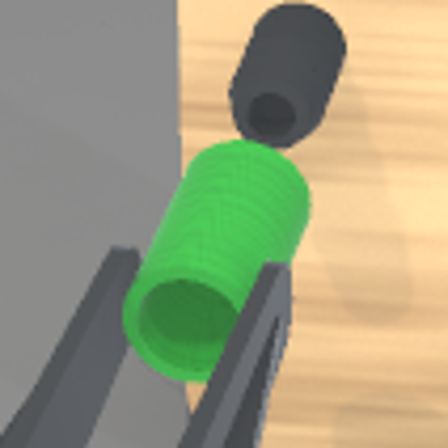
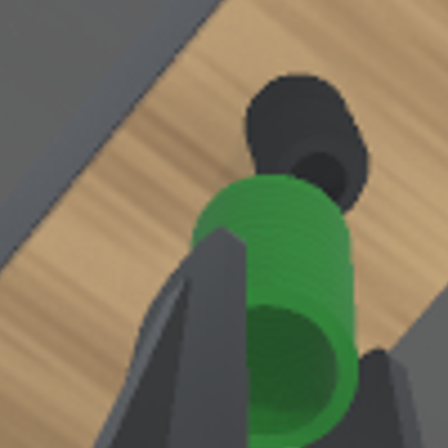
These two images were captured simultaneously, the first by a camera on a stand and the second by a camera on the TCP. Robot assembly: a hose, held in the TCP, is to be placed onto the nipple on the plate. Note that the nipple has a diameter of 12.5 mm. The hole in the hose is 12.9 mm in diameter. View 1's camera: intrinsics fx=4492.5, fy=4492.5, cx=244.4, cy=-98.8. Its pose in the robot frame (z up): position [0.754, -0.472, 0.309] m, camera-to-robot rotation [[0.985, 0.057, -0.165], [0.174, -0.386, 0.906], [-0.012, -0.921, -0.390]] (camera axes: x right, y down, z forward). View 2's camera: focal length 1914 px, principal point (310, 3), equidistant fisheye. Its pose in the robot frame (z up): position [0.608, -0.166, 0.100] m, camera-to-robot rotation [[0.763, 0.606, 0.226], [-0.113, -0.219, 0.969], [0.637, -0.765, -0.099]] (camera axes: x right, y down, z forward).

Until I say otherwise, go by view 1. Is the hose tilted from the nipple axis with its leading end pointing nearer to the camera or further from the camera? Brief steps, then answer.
Leading end at (247, 196)
20 mm back along its center line: (208, 284)
If it were straight, that would be at (218, 270)
The difference has a component of 16.9 px further from the camera
At about 7.27 px/mm, that's 16.9 / 7.27 = 2.3 mm
Its tail end leans asin(2.3 / 20) = 7° that way, so its leading end points nearer to the camera
Final answer: nearer

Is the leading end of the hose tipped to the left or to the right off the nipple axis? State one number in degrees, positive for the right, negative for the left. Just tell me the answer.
1

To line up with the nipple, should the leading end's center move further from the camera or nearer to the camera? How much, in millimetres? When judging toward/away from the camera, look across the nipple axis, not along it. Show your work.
View 1: leading end at (247, 196), nipple at (271, 115)
View 2: leading end at (271, 248), nipple at (318, 180)
Let g be the gap along the axis, d the offset away from view 1's camera, and s the offset to the right in view 1
s ≈ 0.9 mm
In view 1 it looks 10.3 mm out along the axis: 0.46 g + 0.89 d = 10.3
In view 2 it looks -7.0 mm across the axis (right is positive): -0.98 d + 0.18 s = -7.0
Solving: g = 8.3 mm, d = 7.3 mm
Final answer: nearer, 7.3 mm
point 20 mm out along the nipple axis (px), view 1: (243, 186)
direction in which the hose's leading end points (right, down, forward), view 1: [0.23, -0.47, 0.85]
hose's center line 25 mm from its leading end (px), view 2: (266, 352)
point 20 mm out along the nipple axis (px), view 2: (342, 244)
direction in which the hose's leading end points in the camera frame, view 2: [0.00, -0.26, 0.97]
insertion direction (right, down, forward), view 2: [-0.11, -0.22, 0.97]
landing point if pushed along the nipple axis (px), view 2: (264, 221)
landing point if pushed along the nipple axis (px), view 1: (258, 166)

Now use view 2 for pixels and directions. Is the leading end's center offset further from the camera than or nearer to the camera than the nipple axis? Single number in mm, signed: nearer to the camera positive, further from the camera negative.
-2.6
